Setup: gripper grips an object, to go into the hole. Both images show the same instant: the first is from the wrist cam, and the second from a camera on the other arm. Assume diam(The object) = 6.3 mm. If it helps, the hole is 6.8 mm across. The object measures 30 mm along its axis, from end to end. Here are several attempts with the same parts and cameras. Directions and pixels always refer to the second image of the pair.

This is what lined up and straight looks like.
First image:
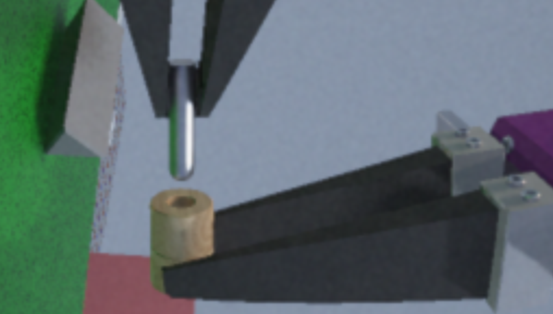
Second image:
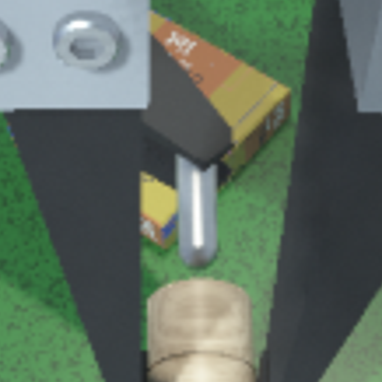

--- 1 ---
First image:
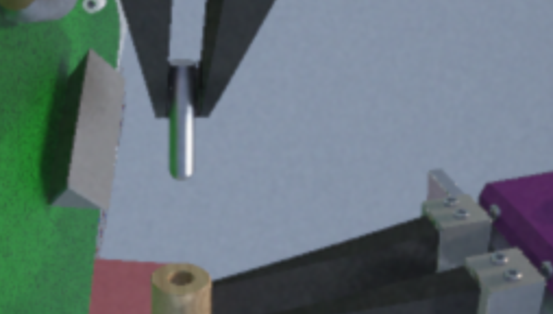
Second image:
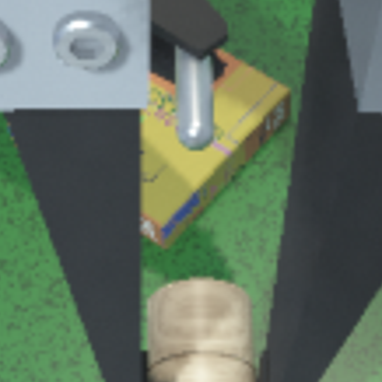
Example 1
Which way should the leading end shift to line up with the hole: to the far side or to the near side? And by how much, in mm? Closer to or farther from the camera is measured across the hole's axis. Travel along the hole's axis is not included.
0.0 mm

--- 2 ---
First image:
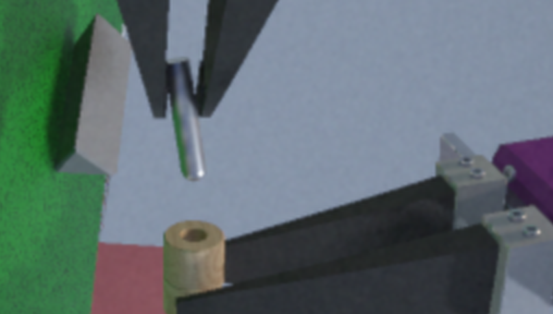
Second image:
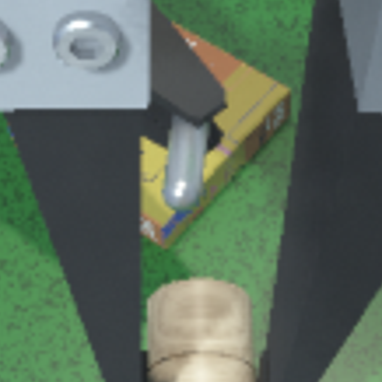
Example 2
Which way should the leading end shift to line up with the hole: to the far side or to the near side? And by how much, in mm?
0.0 mm

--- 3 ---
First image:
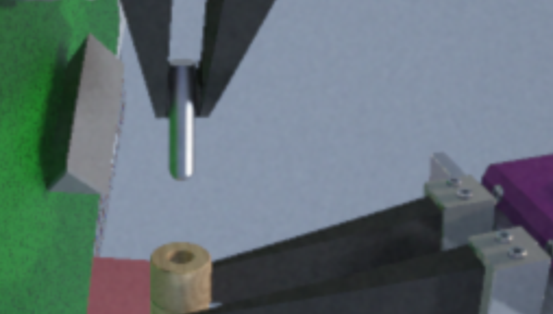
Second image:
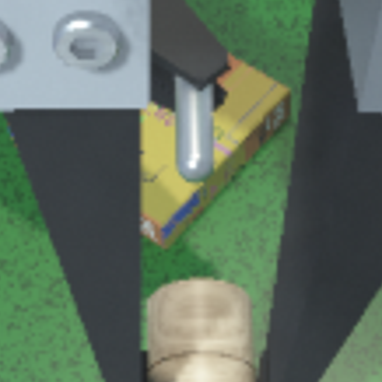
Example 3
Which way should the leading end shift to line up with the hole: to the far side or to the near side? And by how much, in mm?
0.1 mm to the far side
